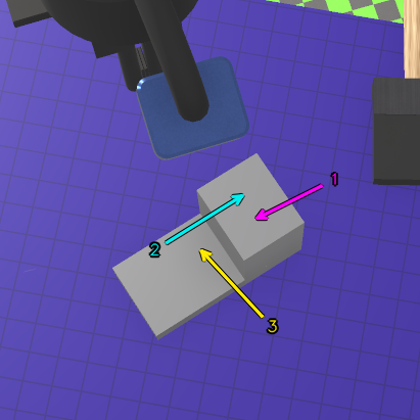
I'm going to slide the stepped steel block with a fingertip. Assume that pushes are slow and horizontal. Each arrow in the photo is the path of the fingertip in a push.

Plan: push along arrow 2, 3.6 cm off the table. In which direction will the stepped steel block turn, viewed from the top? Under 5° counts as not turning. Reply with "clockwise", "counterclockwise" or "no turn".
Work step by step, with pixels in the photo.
The push goes from (166, 242) to (241, 195).
In the photo, it goes mostly right.
The center of mass is at (233, 234). Projected to the push's height, it's at (232, 229).
The push's line passes above the center of mass.
Pushing right, above the center of mass, turns it clockwise.
Answer: clockwise
